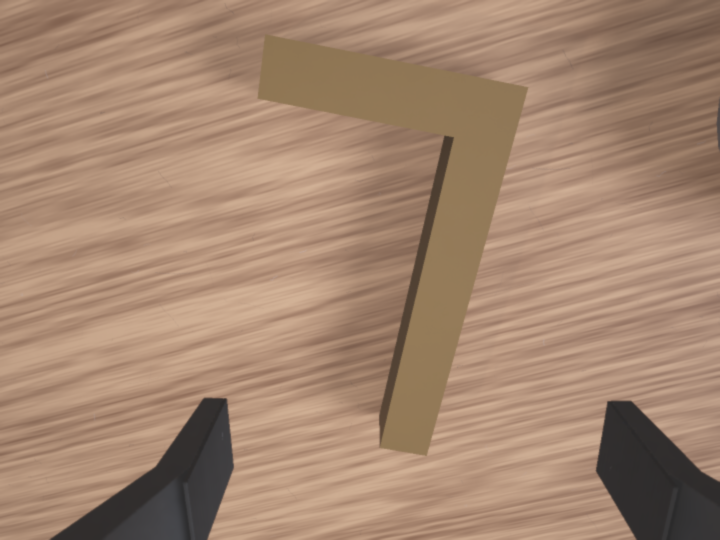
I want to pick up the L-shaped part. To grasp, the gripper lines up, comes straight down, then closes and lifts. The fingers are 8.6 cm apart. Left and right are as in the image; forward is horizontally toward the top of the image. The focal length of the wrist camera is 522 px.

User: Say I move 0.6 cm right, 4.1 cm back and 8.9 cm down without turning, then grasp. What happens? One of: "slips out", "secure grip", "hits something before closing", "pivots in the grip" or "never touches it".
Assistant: secure grip

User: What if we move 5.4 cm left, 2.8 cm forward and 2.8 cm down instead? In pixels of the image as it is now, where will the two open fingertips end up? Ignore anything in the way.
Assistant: (51, 279) and (369, 280)

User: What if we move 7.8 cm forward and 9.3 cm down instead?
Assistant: (280, 85) and (524, 83)

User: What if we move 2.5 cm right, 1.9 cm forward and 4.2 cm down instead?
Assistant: (344, 294) and (636, 294)

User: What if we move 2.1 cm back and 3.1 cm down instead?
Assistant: (262, 428) and (547, 430)
